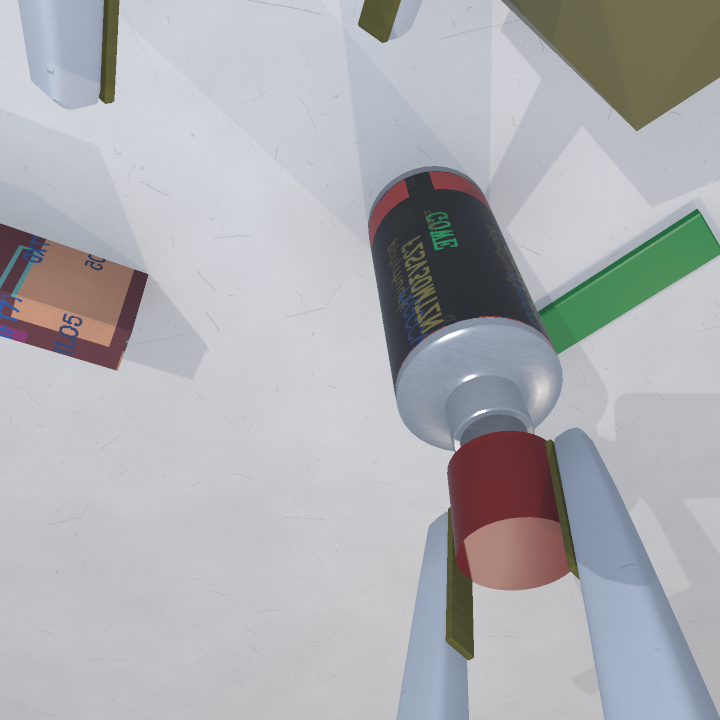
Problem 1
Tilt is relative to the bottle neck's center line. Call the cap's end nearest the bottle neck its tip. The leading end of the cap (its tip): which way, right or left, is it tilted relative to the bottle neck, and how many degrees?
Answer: Right, 5°
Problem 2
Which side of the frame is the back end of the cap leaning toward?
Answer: Left
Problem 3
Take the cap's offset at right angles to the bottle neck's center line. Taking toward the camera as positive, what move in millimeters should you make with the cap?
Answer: 1 mm
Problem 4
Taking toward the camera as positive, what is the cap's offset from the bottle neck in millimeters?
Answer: -1 mm
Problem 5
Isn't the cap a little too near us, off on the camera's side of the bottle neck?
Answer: No
